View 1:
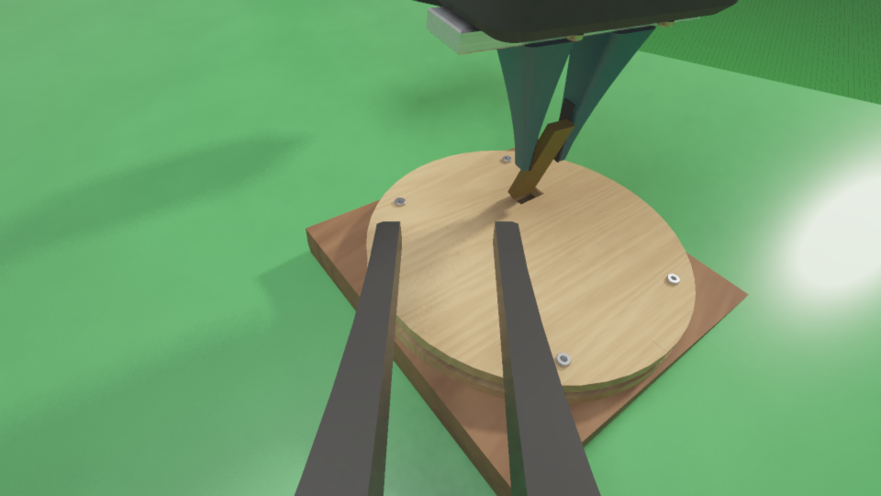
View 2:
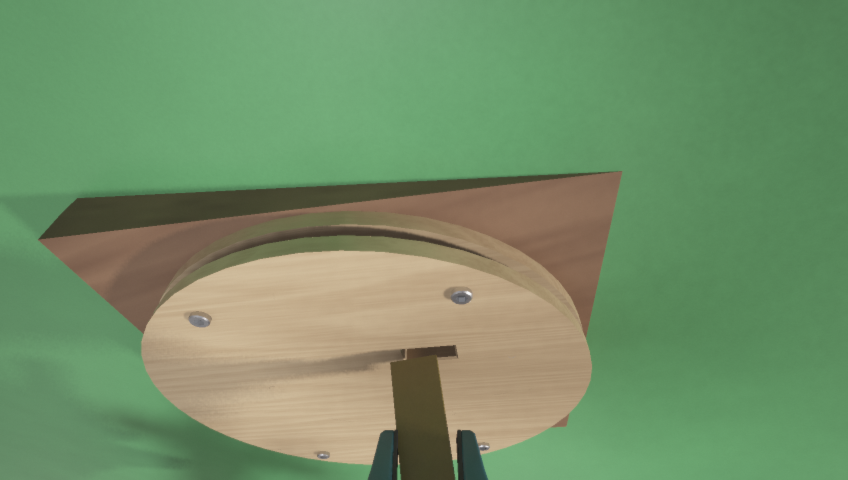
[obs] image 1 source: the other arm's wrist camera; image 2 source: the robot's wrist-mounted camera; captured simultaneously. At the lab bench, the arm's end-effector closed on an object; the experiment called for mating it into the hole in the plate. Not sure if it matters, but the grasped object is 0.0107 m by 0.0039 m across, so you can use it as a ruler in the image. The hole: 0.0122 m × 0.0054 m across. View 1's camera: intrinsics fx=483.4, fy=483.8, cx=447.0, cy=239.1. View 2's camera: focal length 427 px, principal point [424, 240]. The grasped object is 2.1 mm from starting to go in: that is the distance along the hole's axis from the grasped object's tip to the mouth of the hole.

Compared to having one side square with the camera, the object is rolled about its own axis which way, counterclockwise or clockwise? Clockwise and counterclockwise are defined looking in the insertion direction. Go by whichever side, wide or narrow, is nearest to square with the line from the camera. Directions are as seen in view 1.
clockwise
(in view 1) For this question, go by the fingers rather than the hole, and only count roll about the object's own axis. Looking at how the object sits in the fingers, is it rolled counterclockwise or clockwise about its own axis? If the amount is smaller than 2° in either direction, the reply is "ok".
counterclockwise
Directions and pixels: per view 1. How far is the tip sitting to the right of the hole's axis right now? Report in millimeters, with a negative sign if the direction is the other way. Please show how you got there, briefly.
Tip at [520, 192], hole at [527, 194]
Gap along the axis ≈ 2.1 mm
Pushed straight in, it lands at [519, 196]
Its miss has a component of 7.8 px left
Scale that way ≈ 2.54 px/mm
Offset = 7.8 / 2.54 = 3.1 mm
=> -3.1
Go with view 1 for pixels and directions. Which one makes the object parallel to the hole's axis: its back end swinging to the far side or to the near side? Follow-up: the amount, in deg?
4° to the far side
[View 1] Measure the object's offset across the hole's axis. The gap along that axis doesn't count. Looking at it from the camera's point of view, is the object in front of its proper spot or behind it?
front
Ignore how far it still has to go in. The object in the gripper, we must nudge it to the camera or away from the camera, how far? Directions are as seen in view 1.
Away from the camera, 2.0 mm.
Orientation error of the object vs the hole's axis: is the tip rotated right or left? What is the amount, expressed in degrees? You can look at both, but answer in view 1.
15° left
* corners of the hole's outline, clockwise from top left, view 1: [511, 196], [533, 186], [542, 193], [521, 203]
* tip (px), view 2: [414, 360]
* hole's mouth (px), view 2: [429, 354]
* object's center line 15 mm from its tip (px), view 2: [422, 429]
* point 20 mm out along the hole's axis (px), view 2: [430, 441]
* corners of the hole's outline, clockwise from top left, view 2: [402, 350], [454, 346], [456, 357], [406, 361]
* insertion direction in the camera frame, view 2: [0.00, -0.71, 0.70]
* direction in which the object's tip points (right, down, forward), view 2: [-0.13, -0.84, 0.52]
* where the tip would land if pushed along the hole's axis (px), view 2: [414, 352]
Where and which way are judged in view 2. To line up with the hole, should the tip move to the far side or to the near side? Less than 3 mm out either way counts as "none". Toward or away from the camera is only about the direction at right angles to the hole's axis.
none
